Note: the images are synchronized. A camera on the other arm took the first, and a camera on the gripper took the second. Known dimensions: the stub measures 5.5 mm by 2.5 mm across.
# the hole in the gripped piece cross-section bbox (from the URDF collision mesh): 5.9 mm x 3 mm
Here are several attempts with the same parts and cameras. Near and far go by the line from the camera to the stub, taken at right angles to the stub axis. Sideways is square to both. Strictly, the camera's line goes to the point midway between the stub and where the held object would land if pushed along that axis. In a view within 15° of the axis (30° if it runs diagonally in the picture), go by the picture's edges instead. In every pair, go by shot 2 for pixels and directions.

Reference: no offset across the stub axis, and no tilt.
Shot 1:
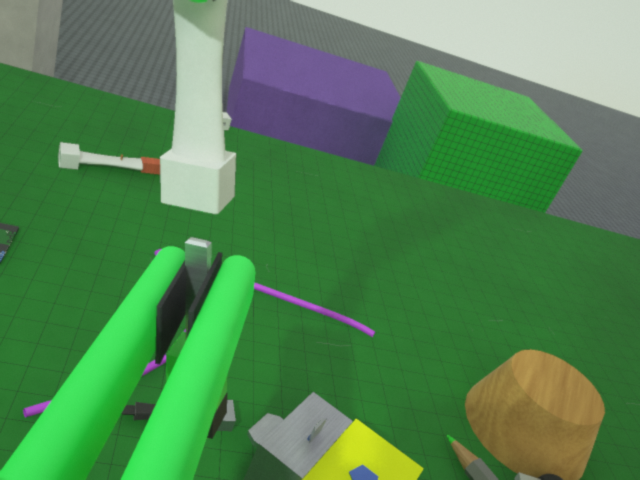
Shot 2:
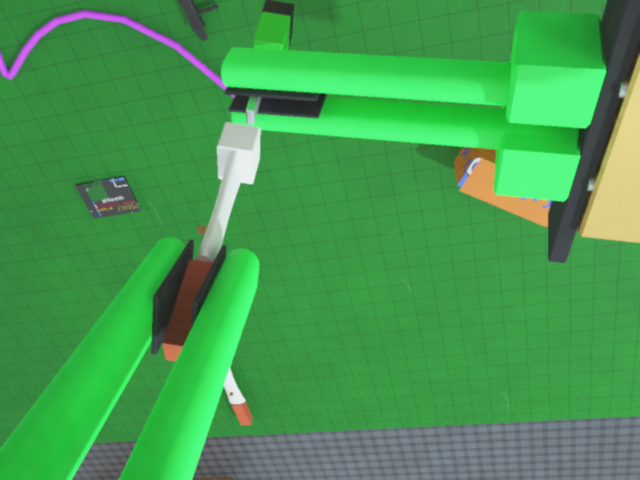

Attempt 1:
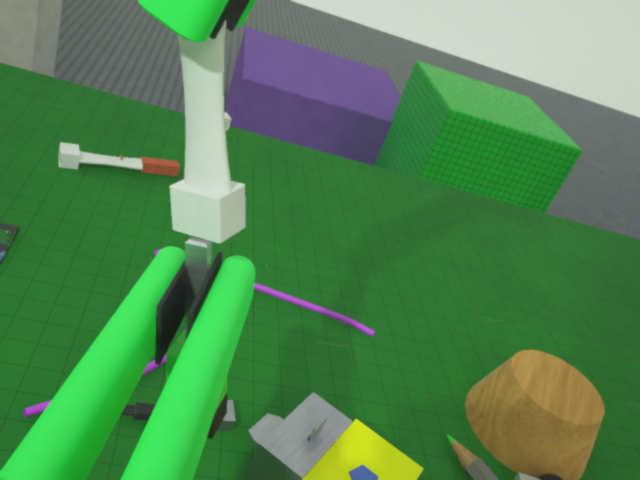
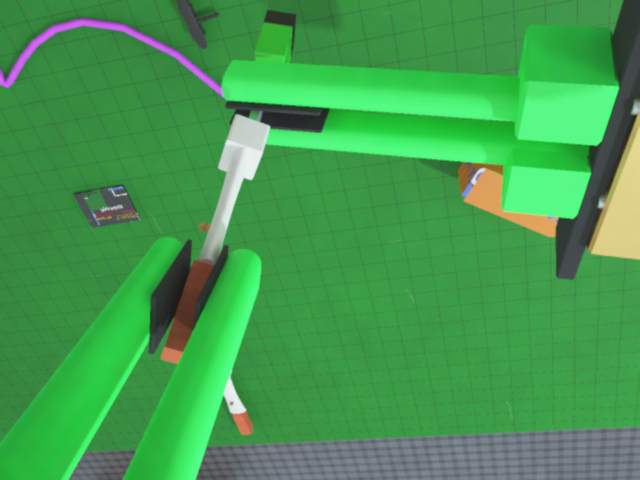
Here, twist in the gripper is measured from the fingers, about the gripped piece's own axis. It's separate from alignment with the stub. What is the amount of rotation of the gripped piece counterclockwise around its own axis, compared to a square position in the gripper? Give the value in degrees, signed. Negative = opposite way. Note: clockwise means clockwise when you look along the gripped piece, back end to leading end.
-14

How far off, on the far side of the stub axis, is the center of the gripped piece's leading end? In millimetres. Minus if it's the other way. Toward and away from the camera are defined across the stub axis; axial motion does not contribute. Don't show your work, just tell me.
-2.6

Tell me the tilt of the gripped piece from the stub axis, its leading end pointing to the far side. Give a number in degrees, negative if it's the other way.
-4

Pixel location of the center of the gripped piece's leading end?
(248, 134)

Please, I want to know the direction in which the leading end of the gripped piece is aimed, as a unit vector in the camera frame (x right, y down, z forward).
[0.16, -0.81, 0.57]

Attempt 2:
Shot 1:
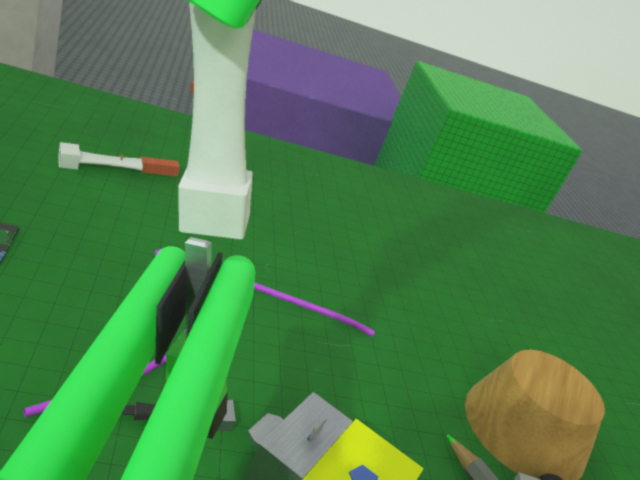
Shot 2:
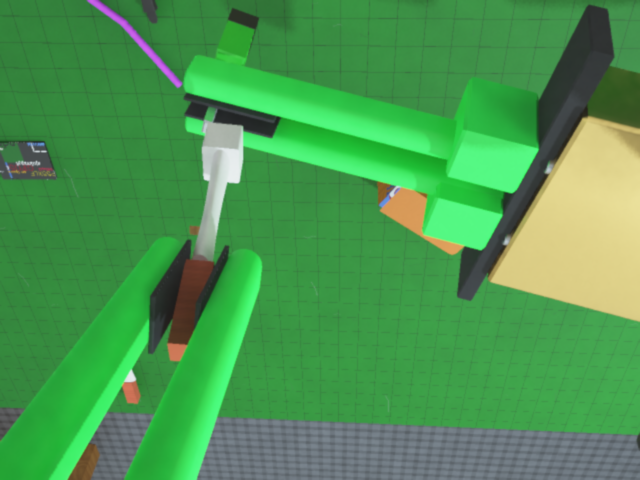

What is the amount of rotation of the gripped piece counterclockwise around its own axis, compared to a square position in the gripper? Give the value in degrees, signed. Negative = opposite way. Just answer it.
0

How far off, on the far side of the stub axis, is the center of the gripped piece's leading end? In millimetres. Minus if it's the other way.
-7.4

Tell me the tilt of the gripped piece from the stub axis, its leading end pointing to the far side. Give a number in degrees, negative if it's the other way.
+3

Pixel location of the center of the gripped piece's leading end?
(225, 140)

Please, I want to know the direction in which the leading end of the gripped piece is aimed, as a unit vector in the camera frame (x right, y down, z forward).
[0.03, -0.77, 0.64]

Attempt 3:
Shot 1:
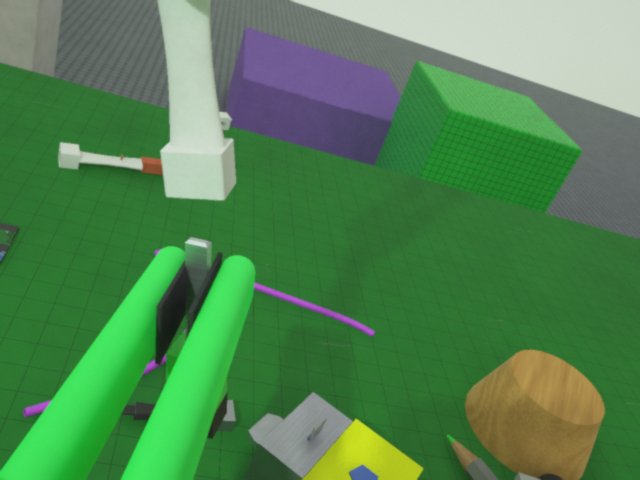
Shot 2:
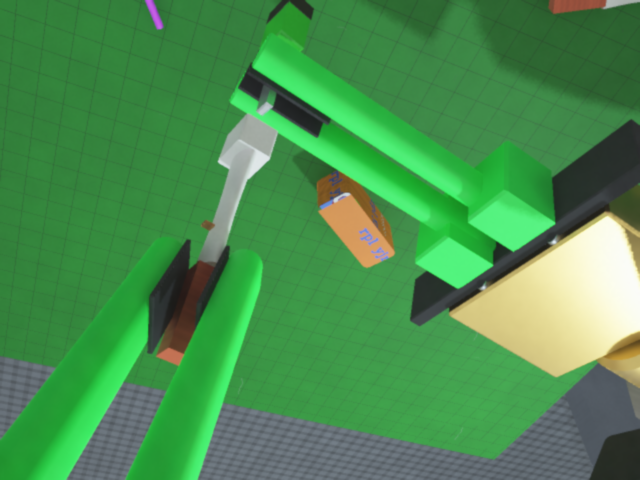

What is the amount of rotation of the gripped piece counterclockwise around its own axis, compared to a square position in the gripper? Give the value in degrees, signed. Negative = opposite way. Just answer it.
-30

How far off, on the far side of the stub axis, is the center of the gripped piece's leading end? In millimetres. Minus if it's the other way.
-0.8

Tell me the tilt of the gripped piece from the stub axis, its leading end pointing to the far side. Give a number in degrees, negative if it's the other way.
-5

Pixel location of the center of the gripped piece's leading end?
(252, 133)

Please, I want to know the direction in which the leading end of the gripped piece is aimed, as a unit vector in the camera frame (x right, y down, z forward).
[0.18, -0.81, 0.56]

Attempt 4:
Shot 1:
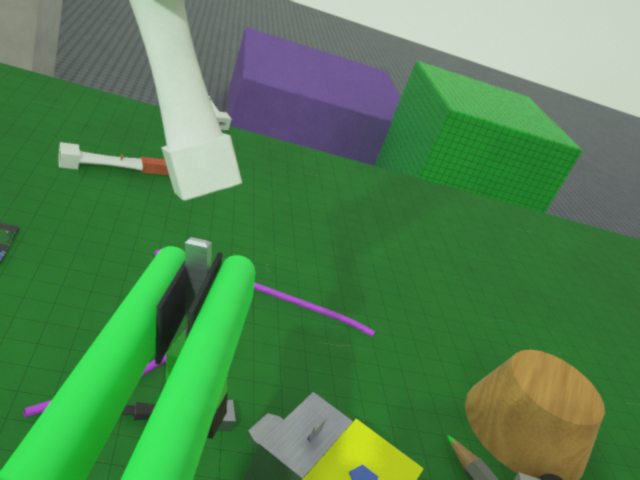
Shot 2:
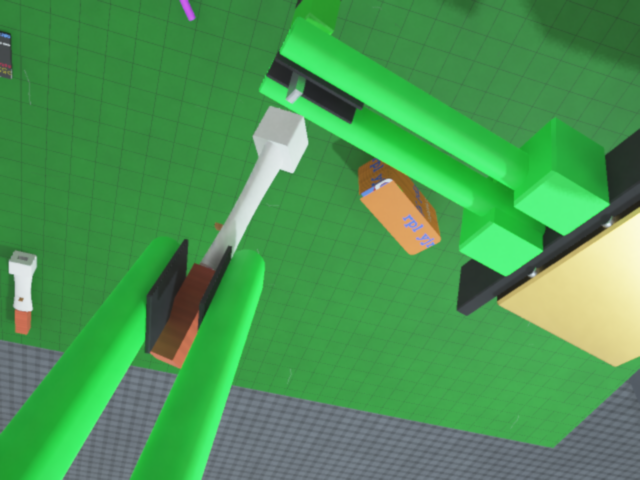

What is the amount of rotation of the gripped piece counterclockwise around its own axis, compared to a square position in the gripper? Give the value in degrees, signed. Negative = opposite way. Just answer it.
+9

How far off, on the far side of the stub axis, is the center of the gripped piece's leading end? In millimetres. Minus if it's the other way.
-2.1

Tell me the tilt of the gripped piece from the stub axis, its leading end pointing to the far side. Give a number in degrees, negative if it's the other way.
-16

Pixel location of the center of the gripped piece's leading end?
(289, 124)

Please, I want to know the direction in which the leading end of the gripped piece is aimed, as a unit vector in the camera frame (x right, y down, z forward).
[0.39, -0.84, 0.37]

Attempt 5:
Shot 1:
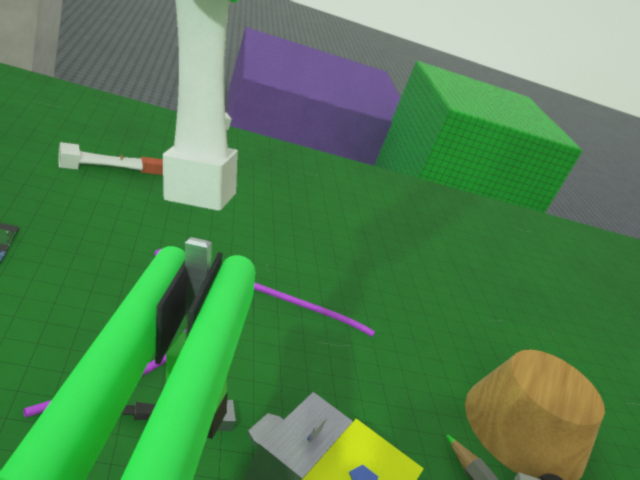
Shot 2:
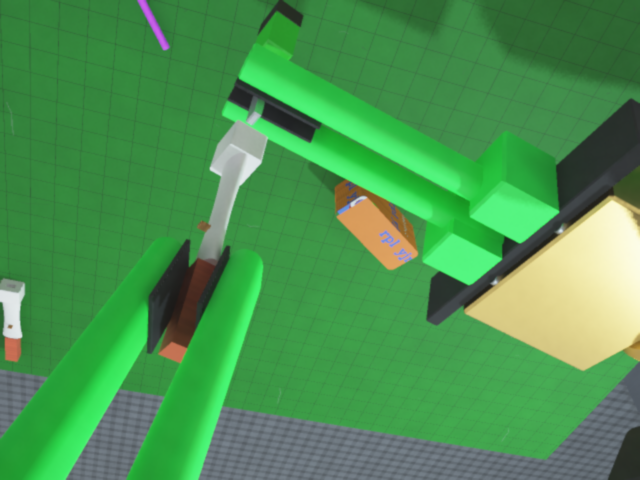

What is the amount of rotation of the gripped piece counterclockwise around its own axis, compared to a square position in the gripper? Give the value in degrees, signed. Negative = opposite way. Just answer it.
-29

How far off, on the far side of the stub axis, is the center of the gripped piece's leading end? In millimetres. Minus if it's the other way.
-0.4

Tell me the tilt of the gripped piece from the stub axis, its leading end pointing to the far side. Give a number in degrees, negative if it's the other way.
0

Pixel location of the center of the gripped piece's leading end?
(242, 140)

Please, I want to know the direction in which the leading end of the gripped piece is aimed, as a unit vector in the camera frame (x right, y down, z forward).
[0.12, -0.77, 0.63]
